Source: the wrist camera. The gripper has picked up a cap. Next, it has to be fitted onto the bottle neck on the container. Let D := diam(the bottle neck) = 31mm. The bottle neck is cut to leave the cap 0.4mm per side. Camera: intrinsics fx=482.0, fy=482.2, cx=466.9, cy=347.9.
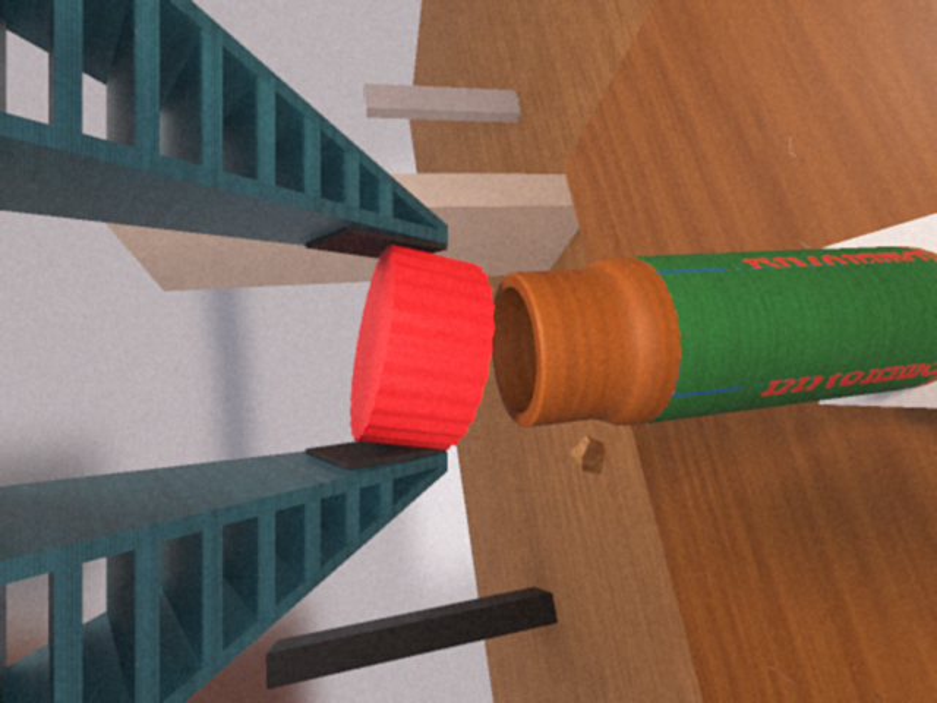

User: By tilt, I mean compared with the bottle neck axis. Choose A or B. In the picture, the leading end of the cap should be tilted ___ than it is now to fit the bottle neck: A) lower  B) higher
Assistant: B

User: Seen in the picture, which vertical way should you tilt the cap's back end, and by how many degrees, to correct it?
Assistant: Down, 14°

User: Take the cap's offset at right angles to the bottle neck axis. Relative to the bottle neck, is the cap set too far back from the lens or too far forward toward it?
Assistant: Too far back from the lens, 4 mm.

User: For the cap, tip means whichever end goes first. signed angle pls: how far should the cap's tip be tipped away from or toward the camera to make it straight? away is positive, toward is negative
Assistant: -7°

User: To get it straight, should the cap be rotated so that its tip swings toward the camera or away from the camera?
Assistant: Toward the camera

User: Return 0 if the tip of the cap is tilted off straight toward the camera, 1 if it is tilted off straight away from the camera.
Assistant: 1
